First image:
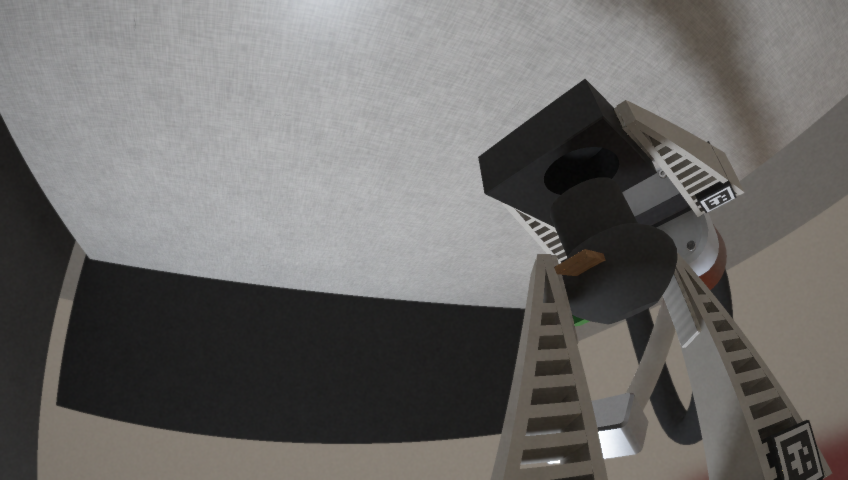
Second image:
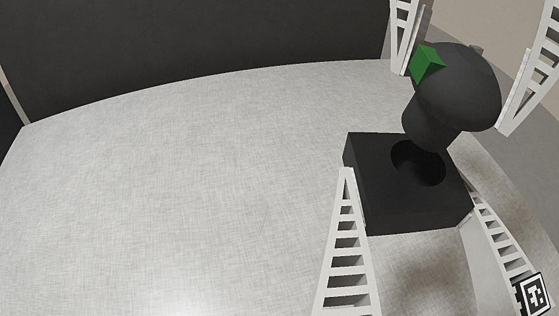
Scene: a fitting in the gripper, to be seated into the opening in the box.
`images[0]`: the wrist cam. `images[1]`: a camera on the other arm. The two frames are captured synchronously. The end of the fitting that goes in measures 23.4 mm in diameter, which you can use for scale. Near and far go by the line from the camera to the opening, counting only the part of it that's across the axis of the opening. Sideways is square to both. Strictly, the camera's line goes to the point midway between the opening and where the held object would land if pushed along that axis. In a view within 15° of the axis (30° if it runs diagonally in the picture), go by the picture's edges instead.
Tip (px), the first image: (583, 198)
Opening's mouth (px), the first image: (582, 173)
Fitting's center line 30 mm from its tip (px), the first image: (623, 288)
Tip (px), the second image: (424, 130)
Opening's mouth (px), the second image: (419, 161)
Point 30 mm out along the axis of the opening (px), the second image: (447, 103)
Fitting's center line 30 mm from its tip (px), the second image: (463, 75)
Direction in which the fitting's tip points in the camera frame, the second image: [-0.09, 0.55, 0.83]
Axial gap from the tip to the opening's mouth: 12 mm
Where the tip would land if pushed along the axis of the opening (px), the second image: (414, 151)
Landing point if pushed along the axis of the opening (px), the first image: (572, 166)

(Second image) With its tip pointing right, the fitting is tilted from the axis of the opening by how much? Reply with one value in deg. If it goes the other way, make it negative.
-10

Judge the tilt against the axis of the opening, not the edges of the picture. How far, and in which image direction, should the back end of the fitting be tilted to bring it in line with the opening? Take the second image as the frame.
10° to the left

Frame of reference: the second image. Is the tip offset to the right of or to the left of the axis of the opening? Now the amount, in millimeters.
Left, 4 mm

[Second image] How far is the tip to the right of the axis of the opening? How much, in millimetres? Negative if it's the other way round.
-4

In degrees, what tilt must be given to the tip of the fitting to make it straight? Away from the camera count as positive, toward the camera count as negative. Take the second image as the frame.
-4°

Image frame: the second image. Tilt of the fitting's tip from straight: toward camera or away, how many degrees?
Away, 4°

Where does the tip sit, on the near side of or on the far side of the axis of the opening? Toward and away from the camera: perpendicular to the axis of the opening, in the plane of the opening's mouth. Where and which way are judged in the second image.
Far side

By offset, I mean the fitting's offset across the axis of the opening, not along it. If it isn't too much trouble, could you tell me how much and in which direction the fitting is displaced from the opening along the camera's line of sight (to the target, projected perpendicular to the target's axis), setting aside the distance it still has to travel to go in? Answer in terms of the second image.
4 mm away from the camera

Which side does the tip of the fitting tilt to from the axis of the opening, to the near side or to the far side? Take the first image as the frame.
Near side

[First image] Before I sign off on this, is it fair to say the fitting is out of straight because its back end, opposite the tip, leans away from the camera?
Yes
